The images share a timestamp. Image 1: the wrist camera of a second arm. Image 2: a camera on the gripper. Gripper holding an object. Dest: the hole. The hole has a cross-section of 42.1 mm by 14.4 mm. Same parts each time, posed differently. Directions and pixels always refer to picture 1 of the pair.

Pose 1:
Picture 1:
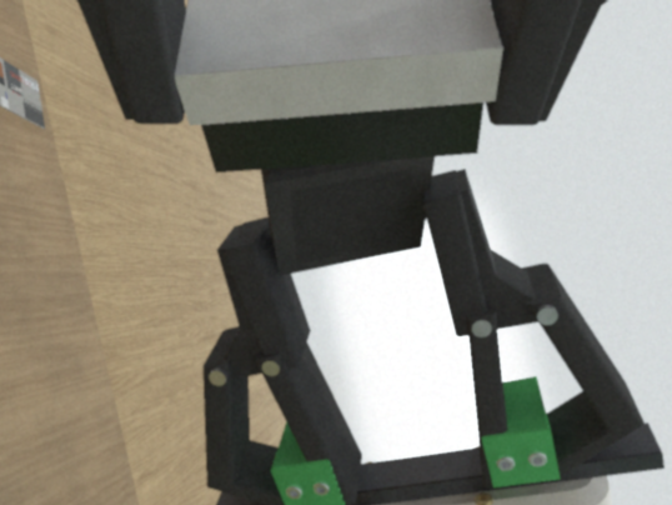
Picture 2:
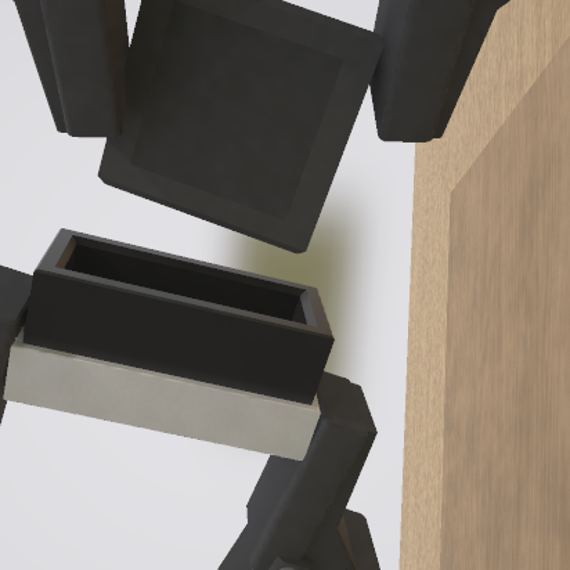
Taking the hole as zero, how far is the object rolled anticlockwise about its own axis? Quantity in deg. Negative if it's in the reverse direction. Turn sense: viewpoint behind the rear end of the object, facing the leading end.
-12

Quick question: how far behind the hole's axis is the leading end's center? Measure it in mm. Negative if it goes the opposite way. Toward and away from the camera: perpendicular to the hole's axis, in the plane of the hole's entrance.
+4.9

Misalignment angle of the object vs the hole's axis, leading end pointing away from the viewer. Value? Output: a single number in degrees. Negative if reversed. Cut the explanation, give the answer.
-2

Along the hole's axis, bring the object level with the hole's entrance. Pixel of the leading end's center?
(342, 109)

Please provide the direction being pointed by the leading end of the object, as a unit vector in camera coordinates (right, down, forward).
[-0.03, -0.55, -0.84]

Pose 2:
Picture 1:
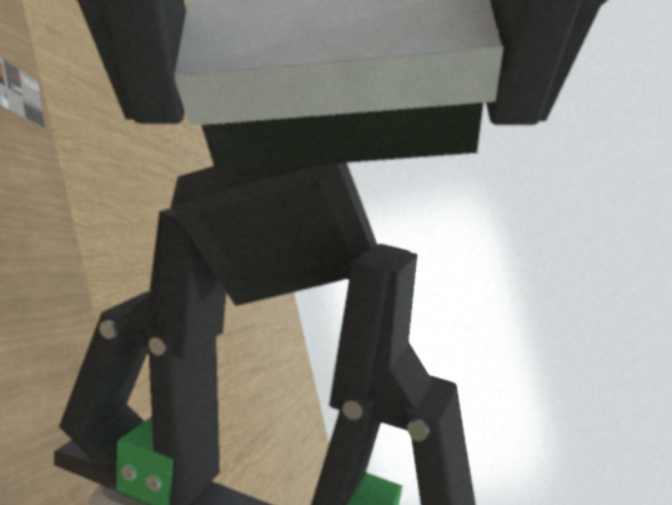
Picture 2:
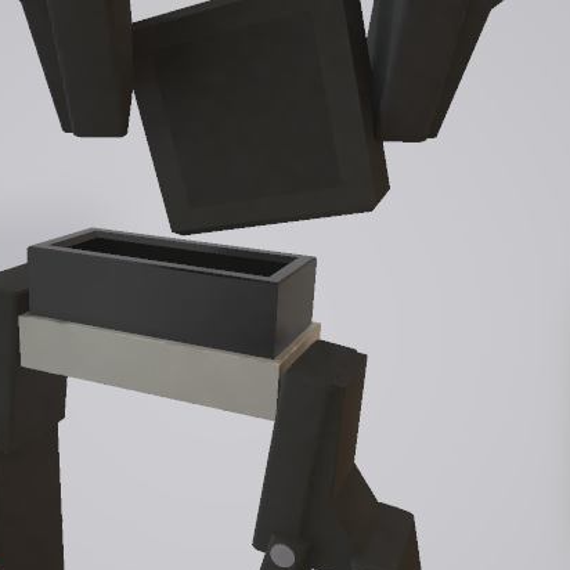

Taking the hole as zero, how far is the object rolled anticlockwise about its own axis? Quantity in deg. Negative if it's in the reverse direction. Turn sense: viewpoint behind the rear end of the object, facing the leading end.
-1

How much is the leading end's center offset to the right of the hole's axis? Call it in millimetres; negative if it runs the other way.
-20.3

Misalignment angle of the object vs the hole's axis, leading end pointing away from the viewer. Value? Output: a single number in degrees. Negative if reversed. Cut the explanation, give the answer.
+10

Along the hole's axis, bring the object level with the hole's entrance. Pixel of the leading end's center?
(242, 133)

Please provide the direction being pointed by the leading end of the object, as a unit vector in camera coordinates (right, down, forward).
[-0.33, -0.64, -0.69]

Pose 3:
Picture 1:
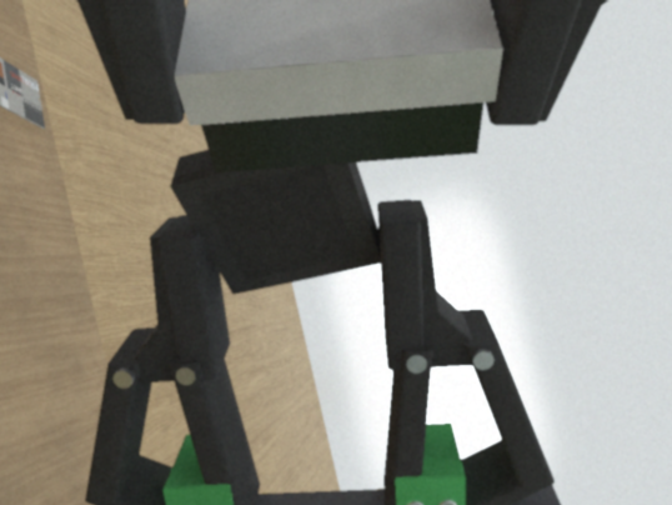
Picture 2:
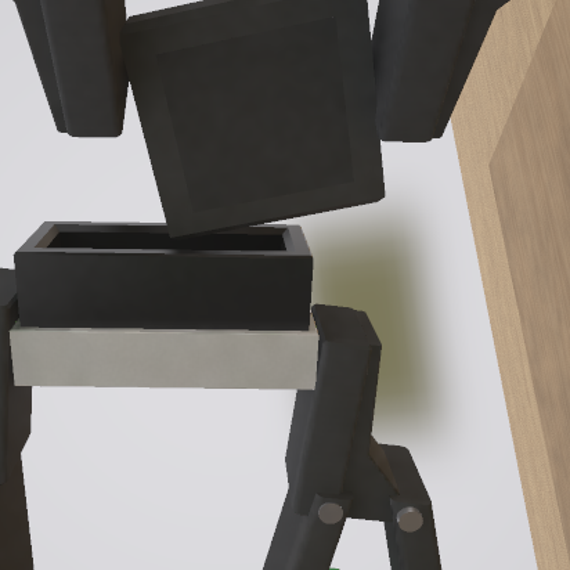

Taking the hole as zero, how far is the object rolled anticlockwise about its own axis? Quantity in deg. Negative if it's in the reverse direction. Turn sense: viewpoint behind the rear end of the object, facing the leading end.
0

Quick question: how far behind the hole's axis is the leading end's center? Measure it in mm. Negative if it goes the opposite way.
+3.1

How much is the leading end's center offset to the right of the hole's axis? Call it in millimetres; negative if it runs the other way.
-18.9

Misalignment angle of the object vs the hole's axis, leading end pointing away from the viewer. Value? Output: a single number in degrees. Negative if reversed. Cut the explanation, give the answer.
+11

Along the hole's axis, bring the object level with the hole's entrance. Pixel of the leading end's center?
(248, 130)

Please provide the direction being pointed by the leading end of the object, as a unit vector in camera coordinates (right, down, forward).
[-0.30, -0.67, -0.68]

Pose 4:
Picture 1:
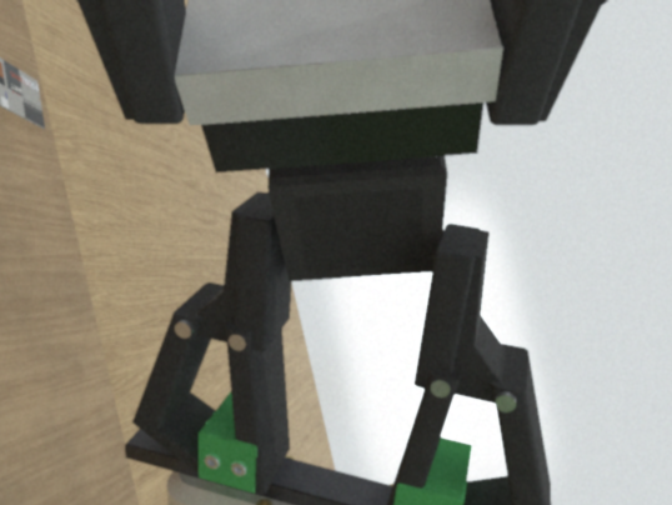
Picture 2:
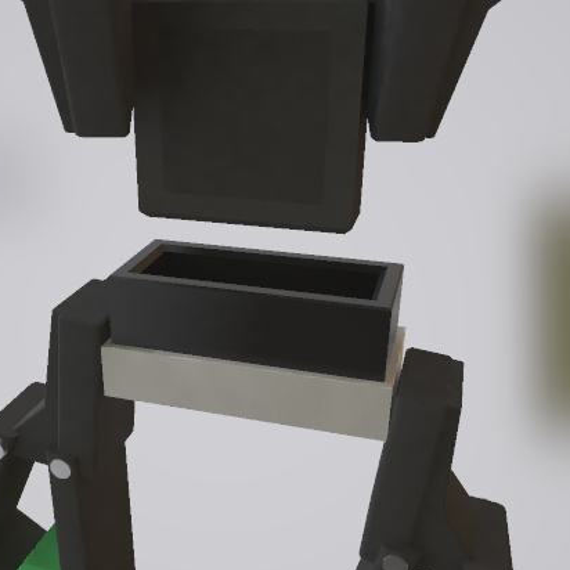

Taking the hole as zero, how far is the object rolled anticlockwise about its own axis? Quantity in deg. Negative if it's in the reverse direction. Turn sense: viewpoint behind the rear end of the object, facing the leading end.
0

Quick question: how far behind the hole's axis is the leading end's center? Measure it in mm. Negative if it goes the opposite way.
-0.2

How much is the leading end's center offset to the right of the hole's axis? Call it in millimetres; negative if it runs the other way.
+2.0

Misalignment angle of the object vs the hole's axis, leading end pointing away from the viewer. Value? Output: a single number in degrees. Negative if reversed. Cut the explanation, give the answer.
0

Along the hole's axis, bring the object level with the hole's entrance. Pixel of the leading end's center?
(353, 125)

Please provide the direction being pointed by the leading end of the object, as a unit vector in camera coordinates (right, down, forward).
[-0.10, -0.57, -0.82]

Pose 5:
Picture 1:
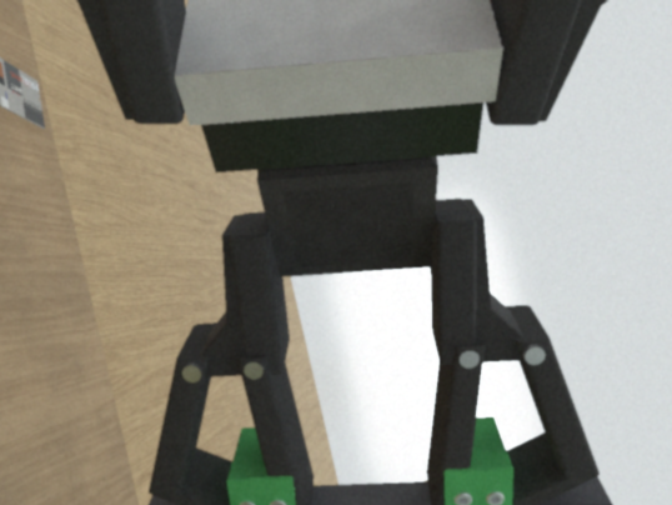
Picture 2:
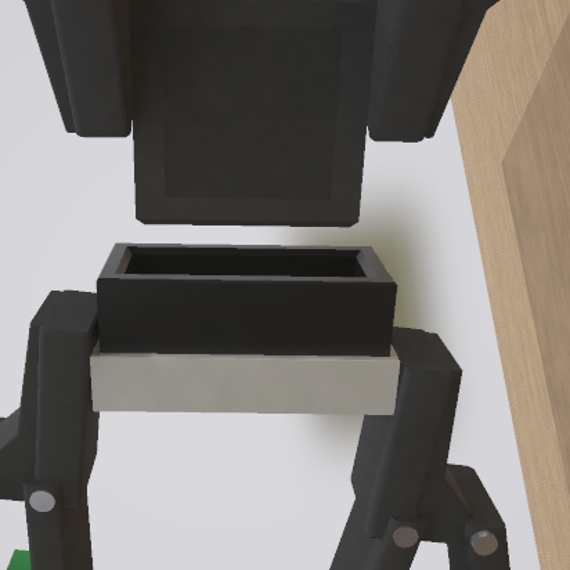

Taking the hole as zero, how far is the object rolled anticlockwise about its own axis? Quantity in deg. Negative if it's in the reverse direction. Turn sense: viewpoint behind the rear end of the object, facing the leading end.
0

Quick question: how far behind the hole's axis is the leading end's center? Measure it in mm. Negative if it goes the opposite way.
0.0

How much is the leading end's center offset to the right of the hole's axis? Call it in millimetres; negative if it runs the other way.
0.0

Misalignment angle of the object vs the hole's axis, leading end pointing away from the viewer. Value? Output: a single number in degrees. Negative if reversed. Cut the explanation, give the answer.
0

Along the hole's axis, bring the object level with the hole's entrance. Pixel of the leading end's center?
(343, 125)

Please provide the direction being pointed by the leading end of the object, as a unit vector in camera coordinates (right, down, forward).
[-0.09, -0.57, -0.82]

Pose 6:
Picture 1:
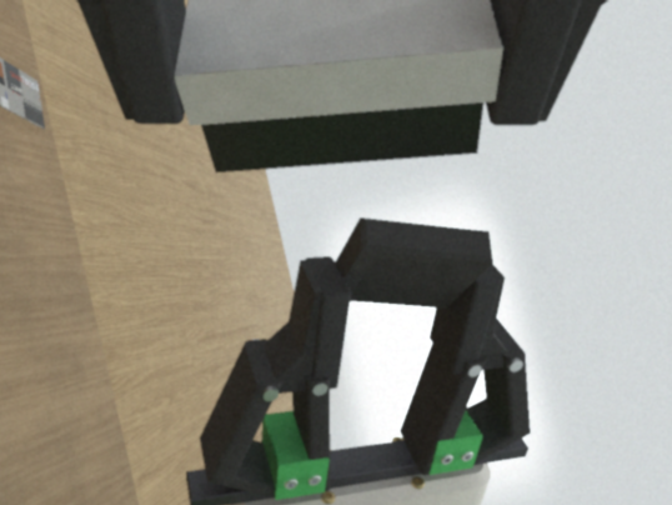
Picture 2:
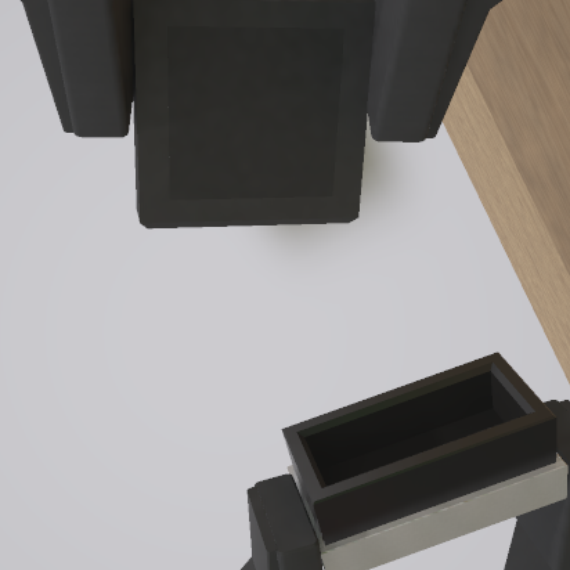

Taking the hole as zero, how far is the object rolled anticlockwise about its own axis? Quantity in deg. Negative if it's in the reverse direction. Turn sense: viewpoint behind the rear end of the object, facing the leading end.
-1

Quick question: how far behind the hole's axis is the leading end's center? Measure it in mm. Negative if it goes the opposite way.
+12.0

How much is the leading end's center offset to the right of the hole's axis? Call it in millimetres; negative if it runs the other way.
+19.3

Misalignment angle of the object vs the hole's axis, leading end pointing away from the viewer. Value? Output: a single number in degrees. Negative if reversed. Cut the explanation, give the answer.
-11

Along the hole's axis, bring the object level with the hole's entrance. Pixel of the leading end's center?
(438, 82)

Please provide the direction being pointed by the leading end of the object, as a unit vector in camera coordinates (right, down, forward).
[0.23, -0.38, -0.89]
